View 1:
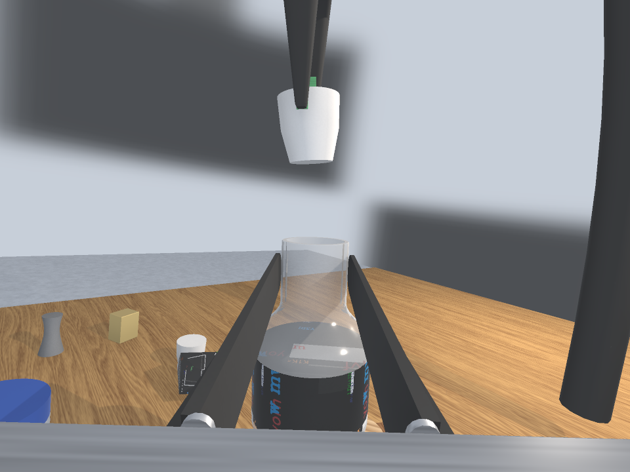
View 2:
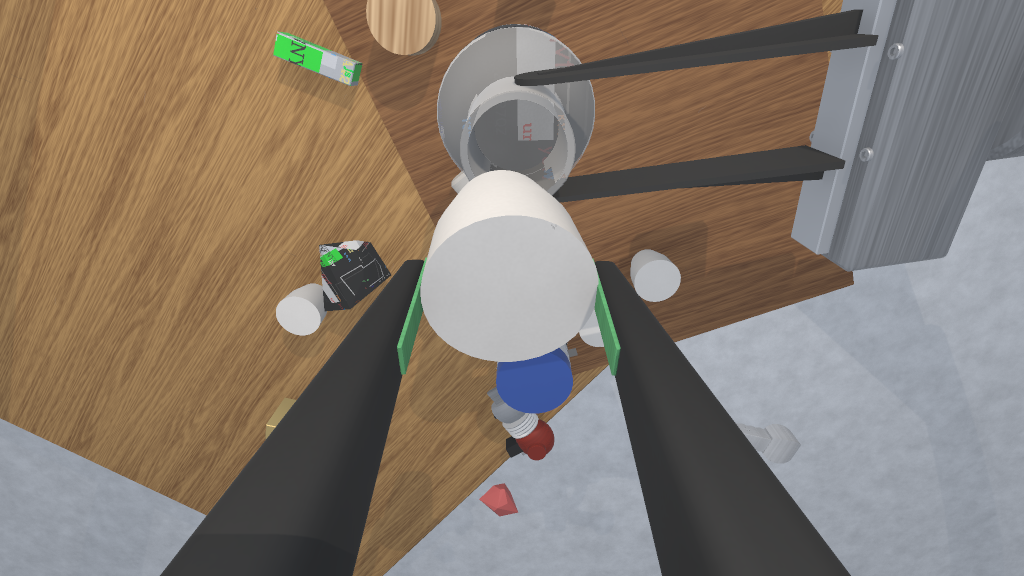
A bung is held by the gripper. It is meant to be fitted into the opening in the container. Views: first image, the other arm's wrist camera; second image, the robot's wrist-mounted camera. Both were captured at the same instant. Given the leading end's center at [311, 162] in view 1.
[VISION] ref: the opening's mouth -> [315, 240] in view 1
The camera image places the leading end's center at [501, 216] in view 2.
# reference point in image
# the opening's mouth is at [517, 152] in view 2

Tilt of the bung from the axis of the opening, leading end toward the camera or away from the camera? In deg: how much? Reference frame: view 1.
Away, 3.4°

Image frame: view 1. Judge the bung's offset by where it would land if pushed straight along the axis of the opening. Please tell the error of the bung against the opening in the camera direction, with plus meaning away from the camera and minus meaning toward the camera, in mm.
+5.1 mm

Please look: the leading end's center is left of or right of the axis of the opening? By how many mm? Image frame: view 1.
Left, 4.0 mm

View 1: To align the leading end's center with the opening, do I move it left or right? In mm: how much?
Right, 4.0 mm
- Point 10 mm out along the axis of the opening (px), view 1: [316, 223]
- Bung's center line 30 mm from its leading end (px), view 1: [308, 107]
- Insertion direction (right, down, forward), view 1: [-0.03, 0.99, 0.10]
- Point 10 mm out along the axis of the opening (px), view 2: [518, 161]
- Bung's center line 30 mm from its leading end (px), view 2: [508, 281]
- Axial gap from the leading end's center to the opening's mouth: 44.9 mm
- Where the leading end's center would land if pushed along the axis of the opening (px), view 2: [503, 166]
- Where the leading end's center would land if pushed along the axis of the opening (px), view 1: [308, 239]

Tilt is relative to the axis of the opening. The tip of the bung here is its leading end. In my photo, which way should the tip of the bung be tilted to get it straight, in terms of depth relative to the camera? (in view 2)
Away from the camera

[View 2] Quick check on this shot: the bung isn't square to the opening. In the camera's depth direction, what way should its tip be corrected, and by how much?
Away from the camera, 4.0°
